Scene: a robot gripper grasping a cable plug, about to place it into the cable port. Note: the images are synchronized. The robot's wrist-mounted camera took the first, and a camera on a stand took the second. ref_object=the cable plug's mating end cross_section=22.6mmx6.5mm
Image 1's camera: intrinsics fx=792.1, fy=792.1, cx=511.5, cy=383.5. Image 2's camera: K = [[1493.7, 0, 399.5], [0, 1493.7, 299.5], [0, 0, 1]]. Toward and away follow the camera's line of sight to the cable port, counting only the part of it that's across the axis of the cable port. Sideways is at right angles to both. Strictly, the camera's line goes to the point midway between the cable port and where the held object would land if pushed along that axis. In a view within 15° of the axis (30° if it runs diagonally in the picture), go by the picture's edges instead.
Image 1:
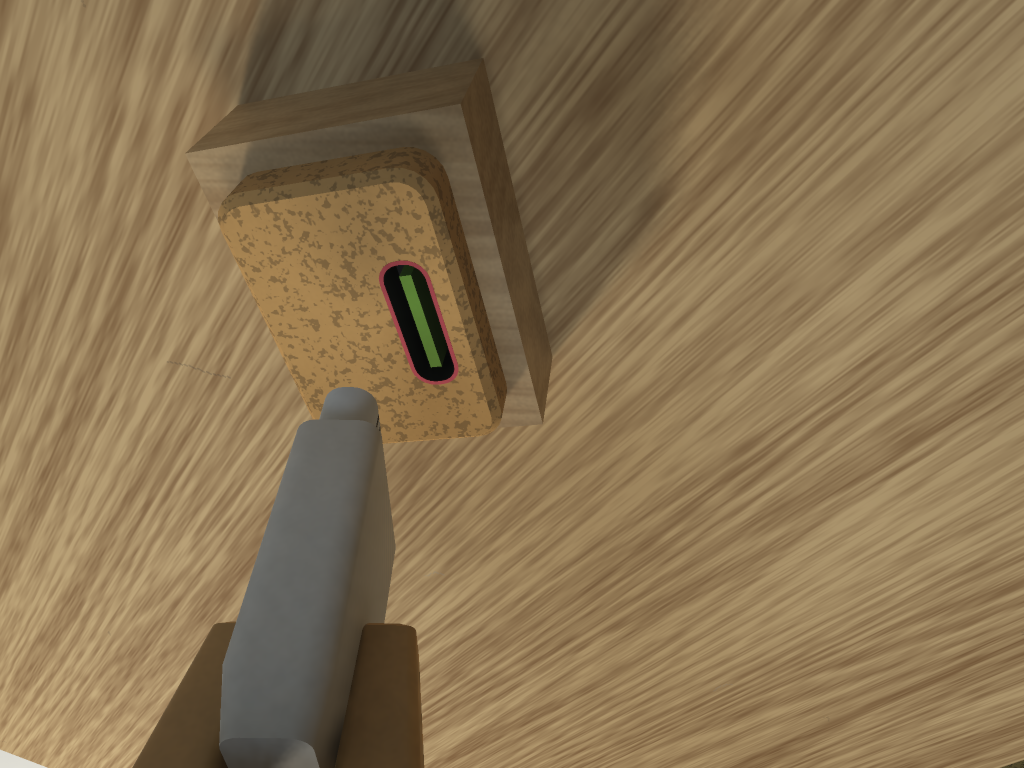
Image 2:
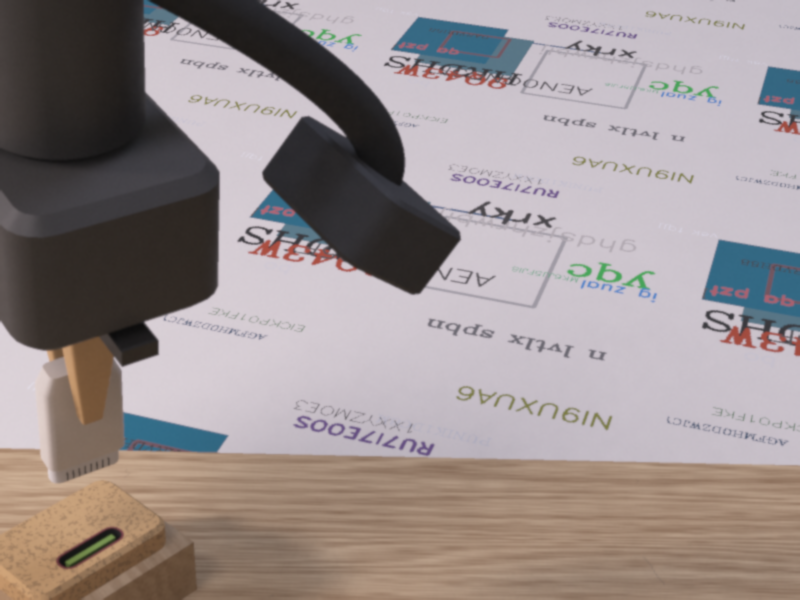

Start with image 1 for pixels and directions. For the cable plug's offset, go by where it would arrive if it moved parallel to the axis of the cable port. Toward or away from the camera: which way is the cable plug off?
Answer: Toward the camera
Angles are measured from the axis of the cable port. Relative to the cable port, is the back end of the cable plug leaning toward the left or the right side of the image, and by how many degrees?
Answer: Toward the right side, 6.4 degrees
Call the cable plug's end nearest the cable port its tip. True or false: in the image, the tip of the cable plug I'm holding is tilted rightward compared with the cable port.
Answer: False
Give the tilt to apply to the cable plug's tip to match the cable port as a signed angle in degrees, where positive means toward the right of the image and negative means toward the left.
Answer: +6.4°
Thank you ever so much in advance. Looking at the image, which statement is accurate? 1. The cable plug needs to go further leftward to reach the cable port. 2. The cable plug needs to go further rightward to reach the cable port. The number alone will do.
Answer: 2
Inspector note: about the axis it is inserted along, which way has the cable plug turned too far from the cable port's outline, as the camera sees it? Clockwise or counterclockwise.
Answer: clockwise
